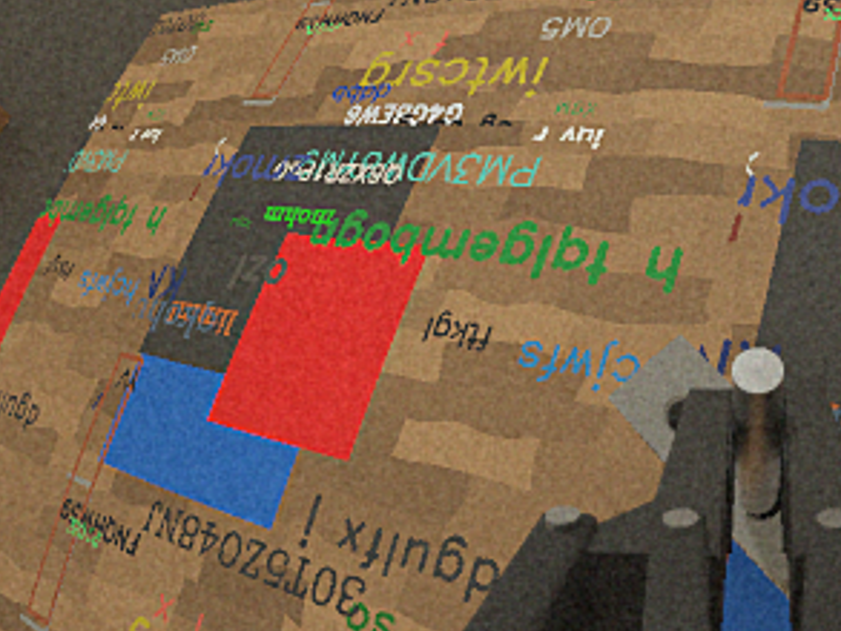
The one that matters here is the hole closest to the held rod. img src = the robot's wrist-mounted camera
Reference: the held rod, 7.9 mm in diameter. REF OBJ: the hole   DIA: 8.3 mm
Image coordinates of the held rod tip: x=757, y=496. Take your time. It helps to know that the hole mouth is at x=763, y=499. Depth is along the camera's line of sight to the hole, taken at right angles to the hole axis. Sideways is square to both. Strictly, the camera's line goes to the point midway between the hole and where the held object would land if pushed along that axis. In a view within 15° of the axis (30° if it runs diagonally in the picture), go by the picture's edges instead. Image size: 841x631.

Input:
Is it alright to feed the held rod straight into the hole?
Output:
No. Tilt the held rod's back end 10° left, pivoting on its tip. Shift the held rod 0.9 mm right. Then guide it straight in.
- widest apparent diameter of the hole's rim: 38 px
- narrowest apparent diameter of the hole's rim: 36 px
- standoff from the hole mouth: 3.4 mm
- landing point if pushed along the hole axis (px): x=759, y=500
